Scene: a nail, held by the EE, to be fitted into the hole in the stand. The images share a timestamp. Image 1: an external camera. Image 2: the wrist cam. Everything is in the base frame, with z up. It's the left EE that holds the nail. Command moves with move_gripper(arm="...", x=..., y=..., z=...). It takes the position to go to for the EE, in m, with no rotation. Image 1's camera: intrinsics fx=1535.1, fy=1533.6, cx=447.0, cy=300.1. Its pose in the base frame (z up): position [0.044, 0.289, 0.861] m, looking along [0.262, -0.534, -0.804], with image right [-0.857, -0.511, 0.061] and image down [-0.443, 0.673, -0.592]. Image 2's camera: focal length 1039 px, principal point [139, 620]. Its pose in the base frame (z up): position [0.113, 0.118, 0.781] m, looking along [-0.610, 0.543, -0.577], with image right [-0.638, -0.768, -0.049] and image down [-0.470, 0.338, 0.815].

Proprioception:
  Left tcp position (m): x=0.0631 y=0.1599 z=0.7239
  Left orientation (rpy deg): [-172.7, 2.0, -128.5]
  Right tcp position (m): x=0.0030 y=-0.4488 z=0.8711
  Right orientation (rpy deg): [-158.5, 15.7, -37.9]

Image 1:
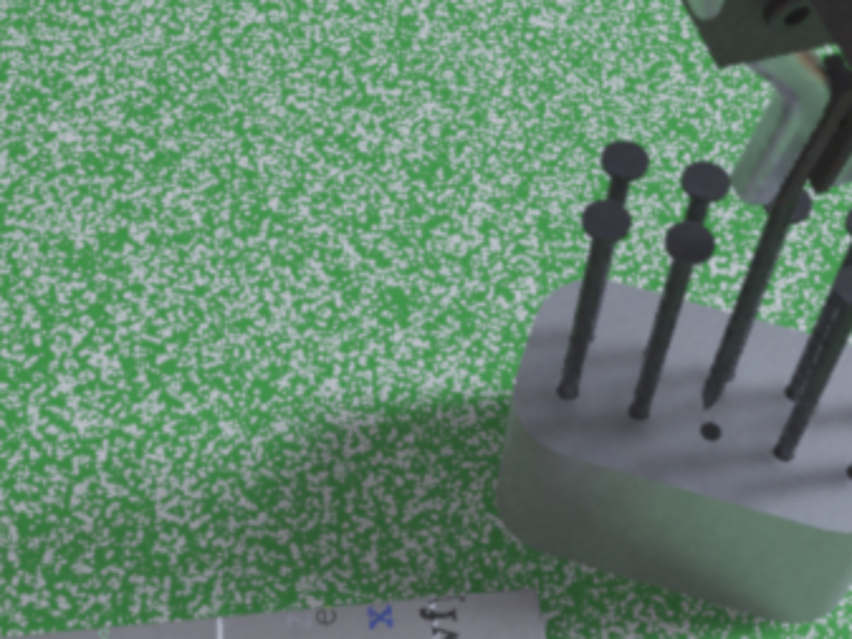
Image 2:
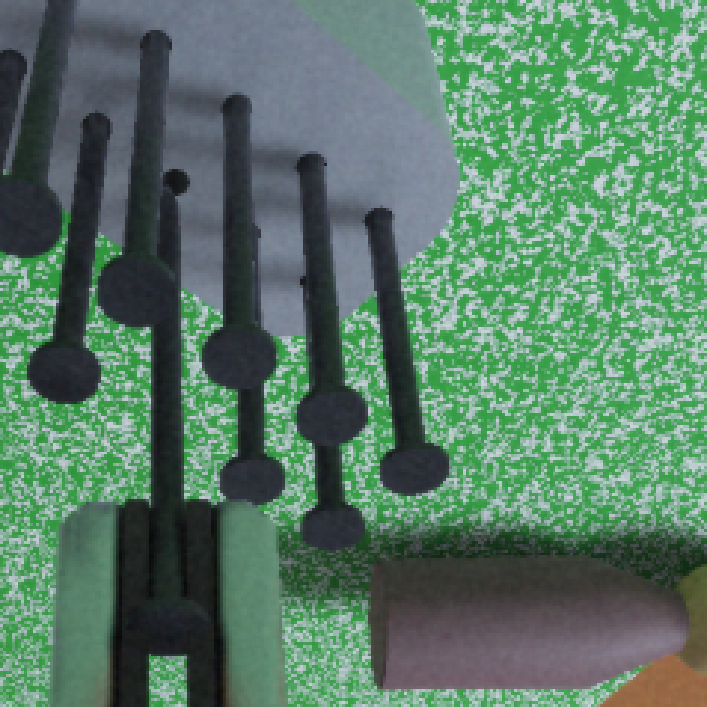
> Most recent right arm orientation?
[-158.5, 15.7, -37.9]
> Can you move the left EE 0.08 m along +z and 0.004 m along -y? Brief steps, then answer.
Now at x=0.0631 y=0.1599 z=0.7239
Move by x=0.0000 y=-0.0040 z=0.0800
x: 0.0631 + 0.0000 = 0.0631
y: 0.1599 - 0.0040 = 0.1559
z: 0.7239 + 0.0800 = 0.8039
So: move_gripper(arm="left", x=0.0631, y=0.1559, z=0.8039)
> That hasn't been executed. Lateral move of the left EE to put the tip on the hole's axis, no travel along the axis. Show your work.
Now at x=0.0631 y=0.1599 z=0.7239
Move by x=-0.0019 y=0.0004 z=0.0000
x: 0.0631 - 0.0019 = 0.0612
y: 0.1599 + 0.0004 = 0.1603
z: 0.7239 + 0.0000 = 0.7239
So: move_gripper(arm="left", x=0.0612, y=0.1603, z=0.7239)
